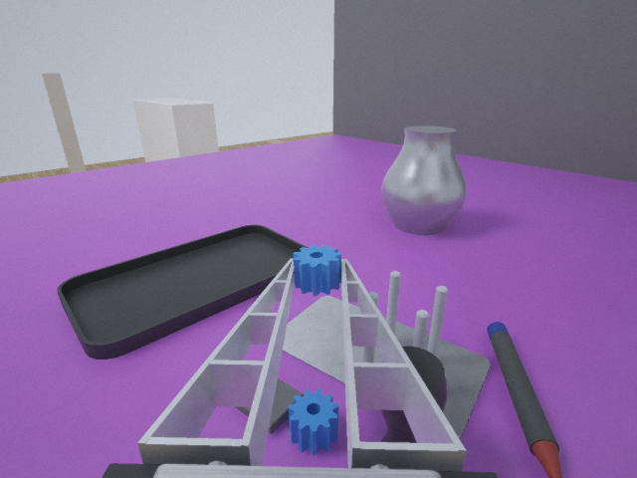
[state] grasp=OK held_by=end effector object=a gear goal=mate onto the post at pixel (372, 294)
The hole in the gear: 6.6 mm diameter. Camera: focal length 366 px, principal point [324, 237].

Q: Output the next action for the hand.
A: Tilt the gear's back end 2° right, pivoting on its bottom. Move the gear 28.2 mm right and 7.1 mm away from the camera. Then guide it straight on.
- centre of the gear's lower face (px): [318, 283]
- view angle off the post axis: 57°
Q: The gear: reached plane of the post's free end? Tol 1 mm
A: no
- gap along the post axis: 9.8 mm
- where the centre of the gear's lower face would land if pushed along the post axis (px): [318, 299]
